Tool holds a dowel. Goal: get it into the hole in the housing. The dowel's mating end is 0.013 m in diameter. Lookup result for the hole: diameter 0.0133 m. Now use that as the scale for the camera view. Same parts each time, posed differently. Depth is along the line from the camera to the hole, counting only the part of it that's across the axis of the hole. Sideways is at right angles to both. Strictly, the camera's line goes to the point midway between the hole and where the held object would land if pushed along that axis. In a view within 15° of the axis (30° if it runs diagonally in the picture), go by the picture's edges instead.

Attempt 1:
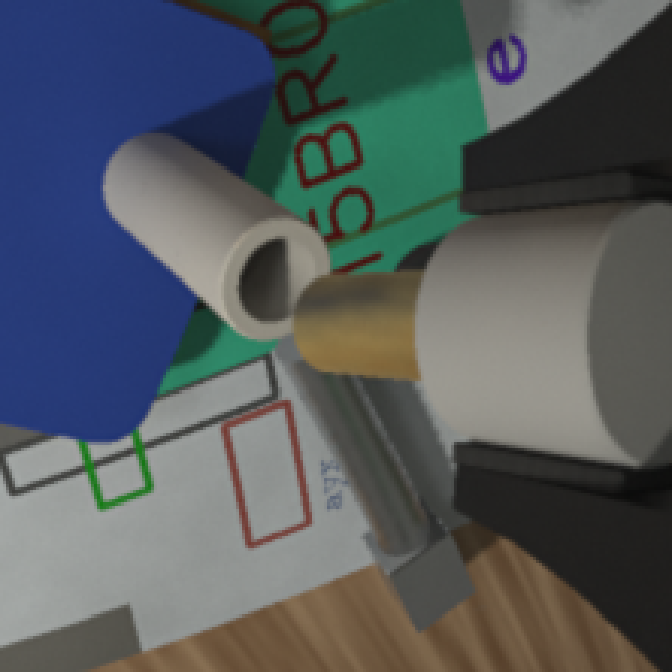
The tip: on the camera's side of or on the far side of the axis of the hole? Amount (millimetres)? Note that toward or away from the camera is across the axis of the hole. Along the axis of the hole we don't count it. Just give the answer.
0.0 mm
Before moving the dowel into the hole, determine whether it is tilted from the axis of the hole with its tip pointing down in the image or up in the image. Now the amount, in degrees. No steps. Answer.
20 degrees down
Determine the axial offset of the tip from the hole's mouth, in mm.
16.2

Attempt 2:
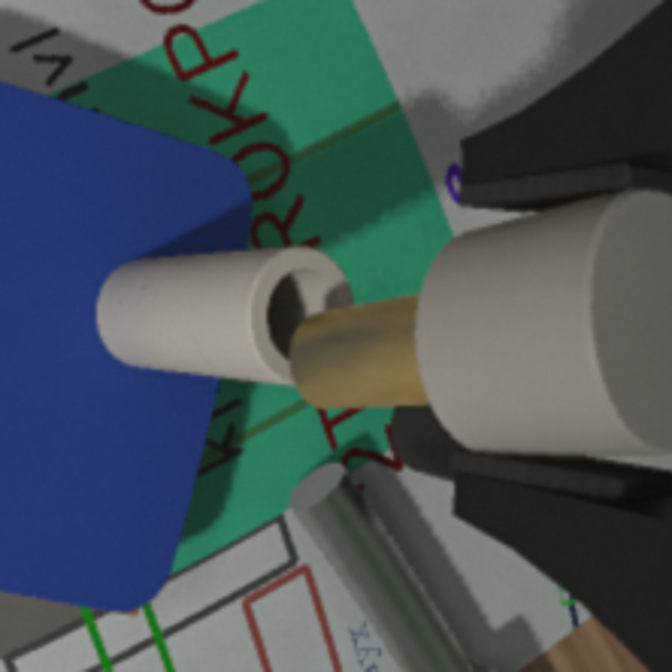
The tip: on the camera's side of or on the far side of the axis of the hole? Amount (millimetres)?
0.2 mm to the camera's side
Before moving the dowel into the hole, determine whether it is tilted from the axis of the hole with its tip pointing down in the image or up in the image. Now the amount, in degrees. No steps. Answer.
6 degrees down
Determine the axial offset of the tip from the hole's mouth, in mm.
6.4

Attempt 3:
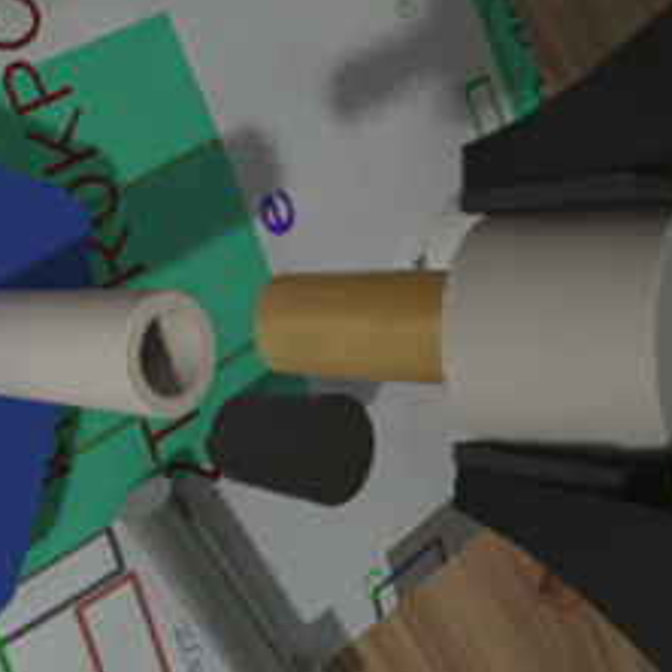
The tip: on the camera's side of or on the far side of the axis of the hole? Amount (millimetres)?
2.6 mm to the camera's side
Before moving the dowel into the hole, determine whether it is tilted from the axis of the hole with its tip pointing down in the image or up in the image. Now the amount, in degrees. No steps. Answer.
0 degrees
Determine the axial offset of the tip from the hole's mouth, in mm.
25.7

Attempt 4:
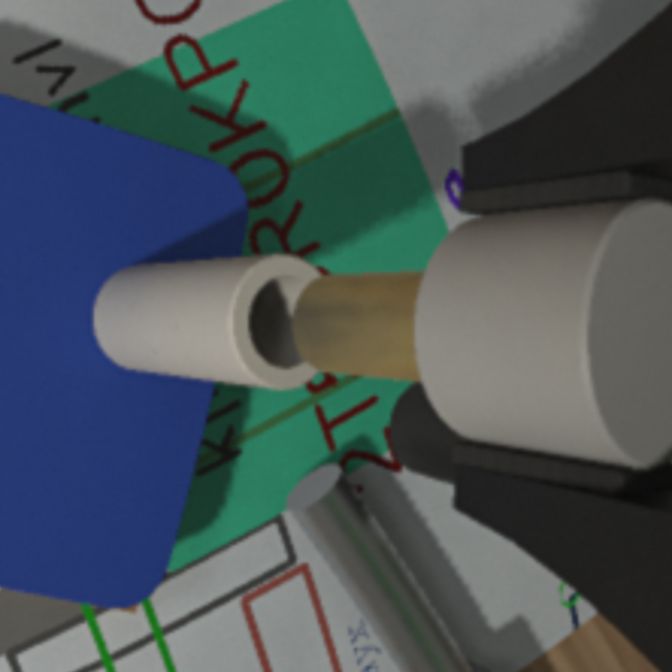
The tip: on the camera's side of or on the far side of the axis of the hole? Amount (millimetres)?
0.0 mm
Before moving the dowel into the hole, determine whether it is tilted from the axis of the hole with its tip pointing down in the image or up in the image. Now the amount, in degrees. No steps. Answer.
0 degrees
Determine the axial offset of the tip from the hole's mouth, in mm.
11.6

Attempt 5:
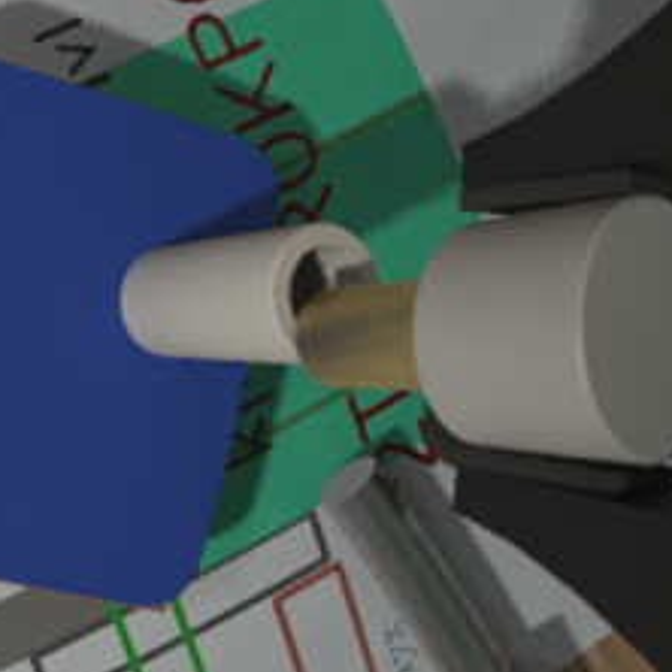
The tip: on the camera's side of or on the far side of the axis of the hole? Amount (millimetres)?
0.3 mm to the camera's side
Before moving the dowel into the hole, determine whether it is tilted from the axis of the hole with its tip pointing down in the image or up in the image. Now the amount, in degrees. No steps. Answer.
1 degree down
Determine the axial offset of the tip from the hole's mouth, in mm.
1.6

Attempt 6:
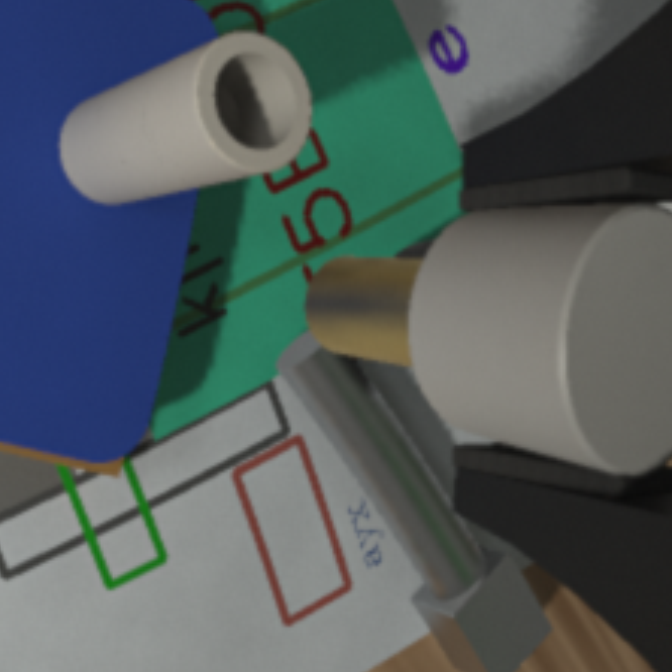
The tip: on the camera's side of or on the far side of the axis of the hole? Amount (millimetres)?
7.5 mm to the far side
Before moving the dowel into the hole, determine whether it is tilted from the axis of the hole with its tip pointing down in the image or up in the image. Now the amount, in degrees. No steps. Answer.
2 degrees up
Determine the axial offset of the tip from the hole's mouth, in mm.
2.9
